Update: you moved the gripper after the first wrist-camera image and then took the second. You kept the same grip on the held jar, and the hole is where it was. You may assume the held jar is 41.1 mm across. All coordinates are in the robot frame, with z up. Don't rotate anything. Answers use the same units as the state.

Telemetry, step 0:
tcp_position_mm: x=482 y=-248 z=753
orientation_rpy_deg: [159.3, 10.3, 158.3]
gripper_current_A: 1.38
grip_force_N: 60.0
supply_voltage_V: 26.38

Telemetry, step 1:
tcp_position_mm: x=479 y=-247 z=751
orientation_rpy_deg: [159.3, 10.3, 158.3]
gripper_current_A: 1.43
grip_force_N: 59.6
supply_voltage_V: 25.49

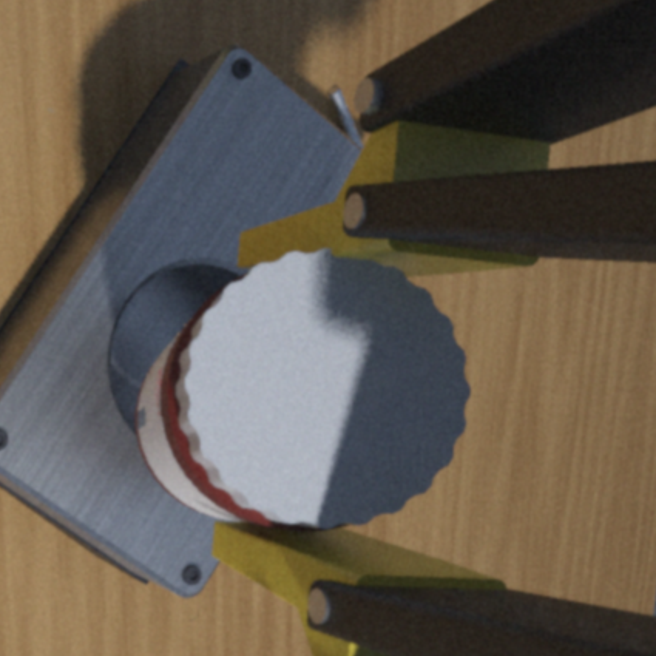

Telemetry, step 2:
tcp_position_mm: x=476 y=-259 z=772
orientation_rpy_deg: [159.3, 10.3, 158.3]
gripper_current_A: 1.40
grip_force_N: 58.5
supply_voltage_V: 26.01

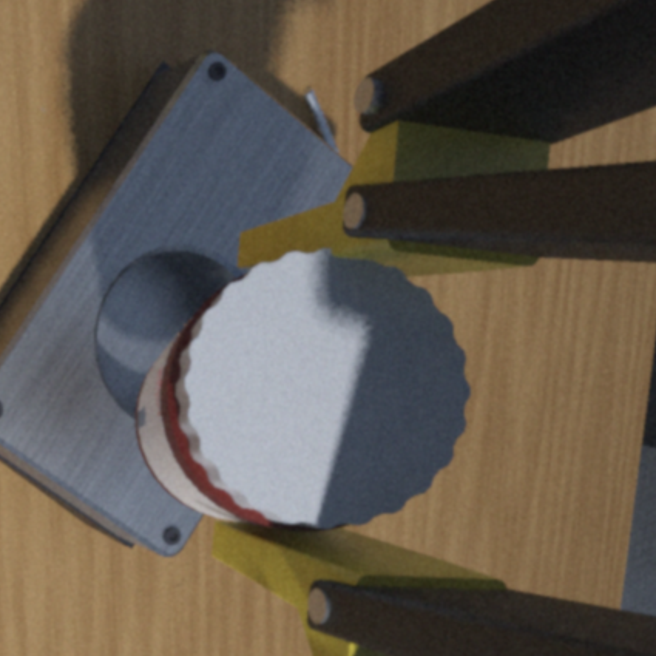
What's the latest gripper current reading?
1.40 A

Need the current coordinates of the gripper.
x=476 y=-259 z=772

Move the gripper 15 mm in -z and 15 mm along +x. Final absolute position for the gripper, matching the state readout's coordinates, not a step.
x=491 y=-259 z=757
